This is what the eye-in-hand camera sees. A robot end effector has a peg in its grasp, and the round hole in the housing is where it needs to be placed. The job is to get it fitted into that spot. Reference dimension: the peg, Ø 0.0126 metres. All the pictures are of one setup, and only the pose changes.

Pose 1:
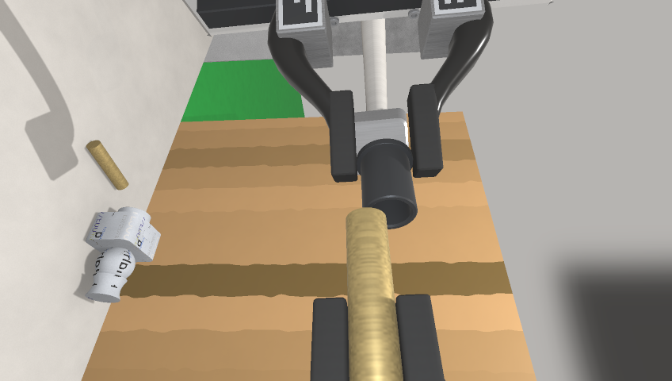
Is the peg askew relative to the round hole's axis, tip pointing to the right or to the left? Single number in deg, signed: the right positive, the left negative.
0

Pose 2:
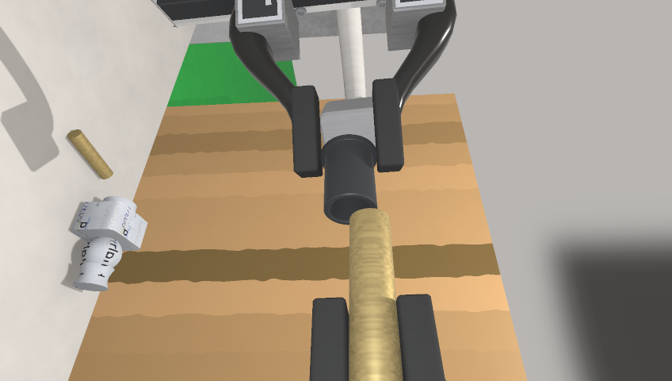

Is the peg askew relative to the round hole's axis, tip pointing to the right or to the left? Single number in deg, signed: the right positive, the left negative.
2

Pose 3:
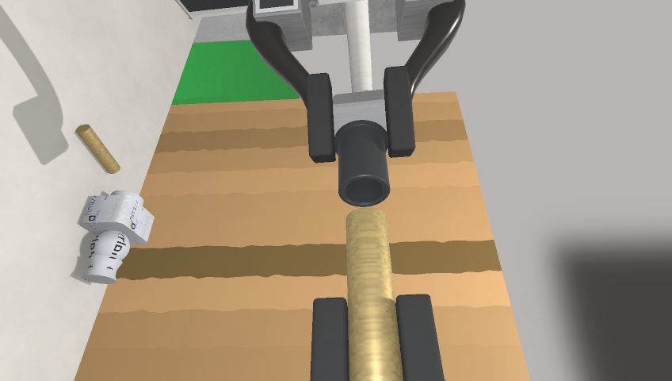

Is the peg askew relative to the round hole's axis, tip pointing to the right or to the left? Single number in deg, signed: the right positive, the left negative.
0

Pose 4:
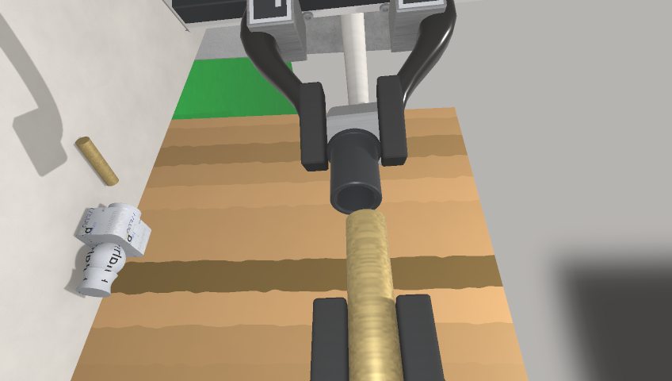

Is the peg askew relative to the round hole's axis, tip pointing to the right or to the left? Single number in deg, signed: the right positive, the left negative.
0

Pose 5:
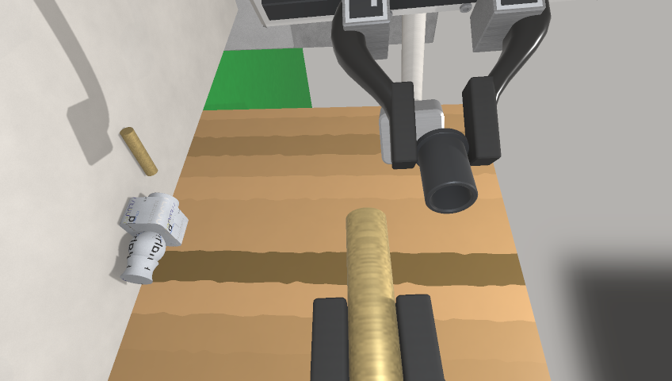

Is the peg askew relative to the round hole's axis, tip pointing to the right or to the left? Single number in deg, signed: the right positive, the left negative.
-2

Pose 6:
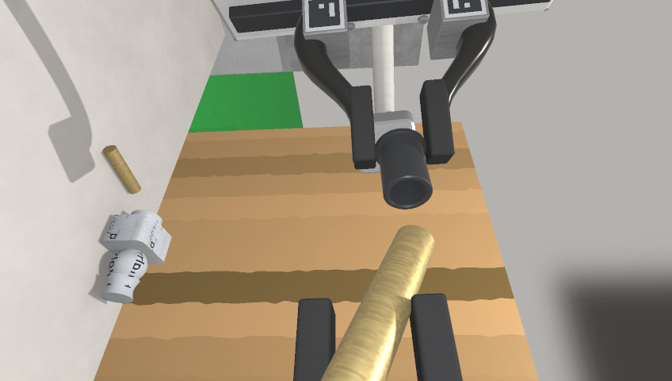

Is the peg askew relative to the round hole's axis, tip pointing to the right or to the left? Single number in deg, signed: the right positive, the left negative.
21

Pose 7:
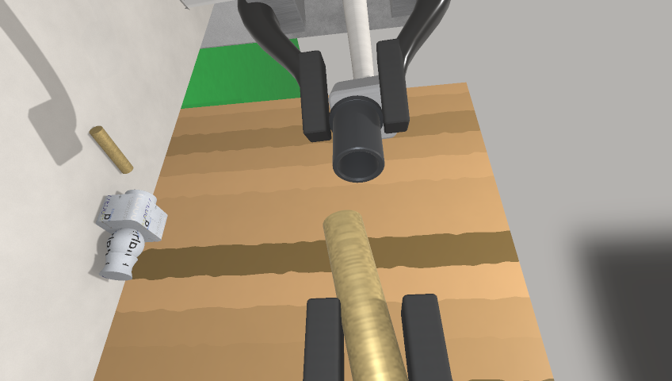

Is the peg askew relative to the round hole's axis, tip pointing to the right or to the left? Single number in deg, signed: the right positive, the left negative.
-11

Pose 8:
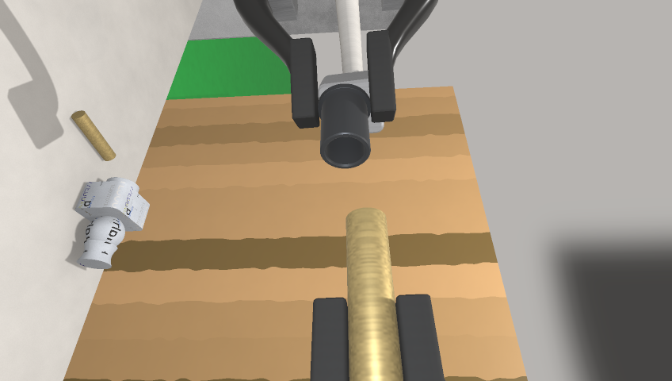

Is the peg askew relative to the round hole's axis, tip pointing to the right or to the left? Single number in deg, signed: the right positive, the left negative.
0
